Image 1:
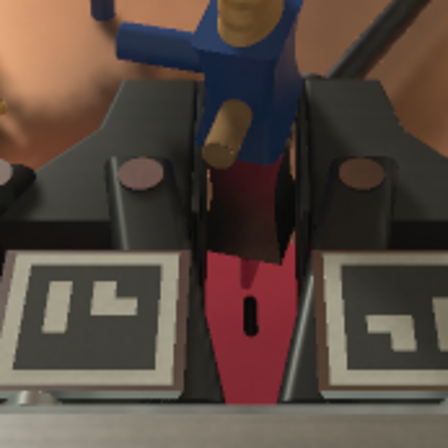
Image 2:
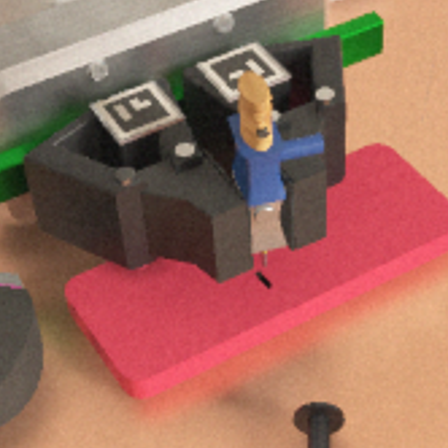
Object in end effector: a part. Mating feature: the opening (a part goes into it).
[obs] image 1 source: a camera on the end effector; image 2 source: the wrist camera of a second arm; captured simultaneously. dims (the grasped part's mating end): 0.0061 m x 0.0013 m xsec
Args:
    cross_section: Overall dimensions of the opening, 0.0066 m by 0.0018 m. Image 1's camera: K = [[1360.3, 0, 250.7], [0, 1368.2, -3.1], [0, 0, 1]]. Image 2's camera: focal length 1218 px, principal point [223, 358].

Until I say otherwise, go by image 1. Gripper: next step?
Roll the part 17° anticlockwise, as seen from its top. Then slide it straight in.

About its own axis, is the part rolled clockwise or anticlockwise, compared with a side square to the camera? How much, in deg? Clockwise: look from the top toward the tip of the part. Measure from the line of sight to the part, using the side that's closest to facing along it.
Clockwise, 15°

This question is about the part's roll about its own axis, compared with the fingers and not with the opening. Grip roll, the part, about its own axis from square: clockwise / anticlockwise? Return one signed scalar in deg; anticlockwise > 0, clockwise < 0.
-15
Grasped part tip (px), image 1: [251, 271]
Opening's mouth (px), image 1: [250, 315]
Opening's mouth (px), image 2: [263, 279]
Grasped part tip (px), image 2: [262, 258]
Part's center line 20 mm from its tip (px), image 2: [259, 195]
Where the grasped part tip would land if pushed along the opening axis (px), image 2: [263, 279]
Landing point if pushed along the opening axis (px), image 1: [251, 315]

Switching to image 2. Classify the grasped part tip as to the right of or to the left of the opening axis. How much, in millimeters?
0.0 mm
